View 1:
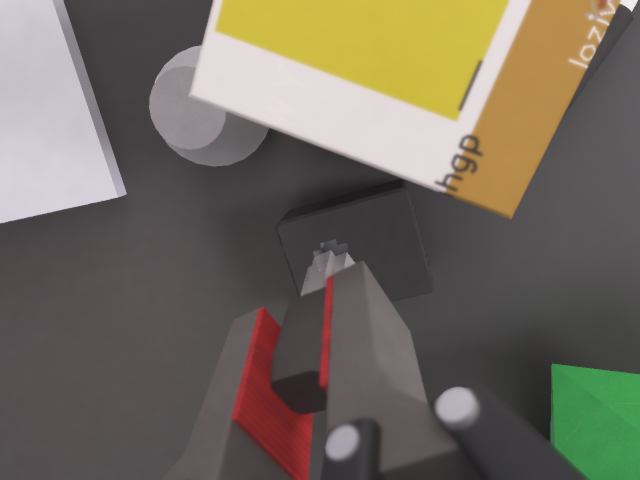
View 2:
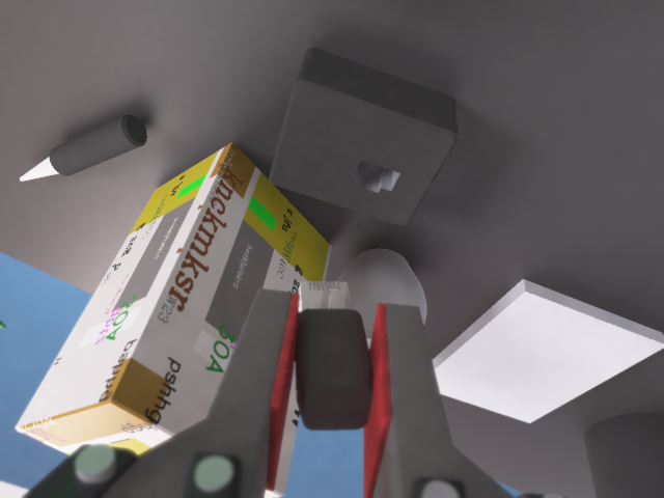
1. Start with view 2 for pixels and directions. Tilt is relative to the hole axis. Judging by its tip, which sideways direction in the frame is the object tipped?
Left

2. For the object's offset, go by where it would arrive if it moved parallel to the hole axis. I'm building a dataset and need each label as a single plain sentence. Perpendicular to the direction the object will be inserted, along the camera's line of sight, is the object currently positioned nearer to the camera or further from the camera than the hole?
It is positioned further from the camera.

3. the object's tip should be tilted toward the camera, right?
yes

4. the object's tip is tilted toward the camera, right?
no

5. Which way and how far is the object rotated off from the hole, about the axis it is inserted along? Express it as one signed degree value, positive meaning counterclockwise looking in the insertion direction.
+12°

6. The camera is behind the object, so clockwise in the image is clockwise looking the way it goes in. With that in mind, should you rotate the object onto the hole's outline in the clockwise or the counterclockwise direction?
Rotate it in the clockwise direction.

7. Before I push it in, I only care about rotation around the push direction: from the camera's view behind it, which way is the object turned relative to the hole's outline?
Counterclockwise

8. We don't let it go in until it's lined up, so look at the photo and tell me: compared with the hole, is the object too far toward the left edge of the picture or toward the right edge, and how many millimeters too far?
Toward the left edge, 9.4 mm
